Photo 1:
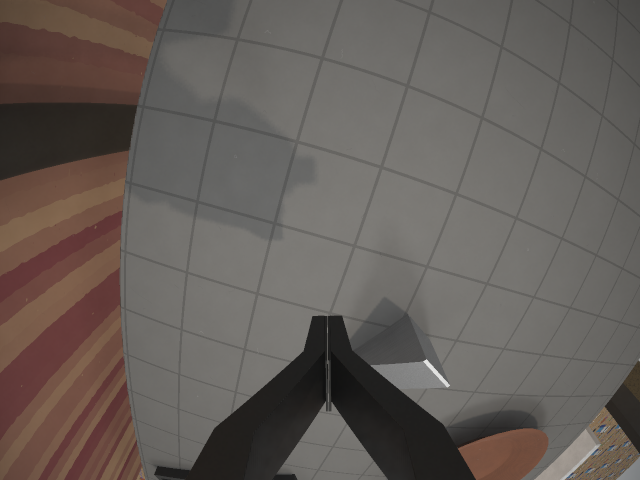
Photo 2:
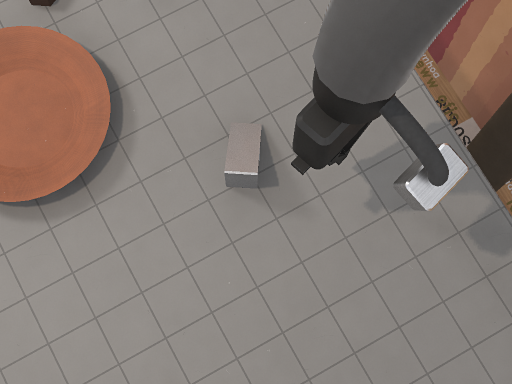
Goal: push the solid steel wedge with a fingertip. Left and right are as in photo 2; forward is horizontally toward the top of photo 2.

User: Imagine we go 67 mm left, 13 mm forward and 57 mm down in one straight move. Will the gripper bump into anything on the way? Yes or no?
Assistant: Yes
